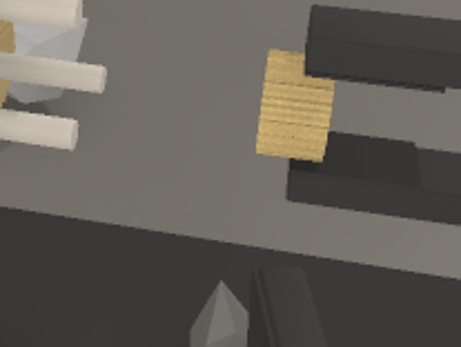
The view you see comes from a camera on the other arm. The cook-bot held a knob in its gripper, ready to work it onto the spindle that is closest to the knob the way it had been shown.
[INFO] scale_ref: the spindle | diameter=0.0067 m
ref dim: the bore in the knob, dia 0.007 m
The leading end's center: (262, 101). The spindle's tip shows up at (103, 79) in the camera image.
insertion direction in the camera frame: [-0.98, -0.14, 0.15]
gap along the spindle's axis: 39 mm

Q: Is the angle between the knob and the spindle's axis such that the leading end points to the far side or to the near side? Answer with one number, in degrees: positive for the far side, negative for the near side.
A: 1

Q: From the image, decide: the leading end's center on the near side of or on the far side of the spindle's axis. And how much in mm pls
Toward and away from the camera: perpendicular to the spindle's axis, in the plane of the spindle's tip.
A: Can't tell exactly from this view: somewhere between 2 mm to the near side and 11 mm to the far side. A closer look or another angle would help.

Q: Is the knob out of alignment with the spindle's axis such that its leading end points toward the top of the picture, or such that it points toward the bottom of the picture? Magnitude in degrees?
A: down, 1°

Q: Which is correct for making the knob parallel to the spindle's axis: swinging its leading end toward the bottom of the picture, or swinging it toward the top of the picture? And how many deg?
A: up, 1°
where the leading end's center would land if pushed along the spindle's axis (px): (109, 79)
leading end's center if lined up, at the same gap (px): (262, 102)
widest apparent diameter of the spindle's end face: 27 px
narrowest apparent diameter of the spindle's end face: 5 px
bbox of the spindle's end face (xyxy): [100, 66, 106, 93]
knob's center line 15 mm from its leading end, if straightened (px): (323, 109)
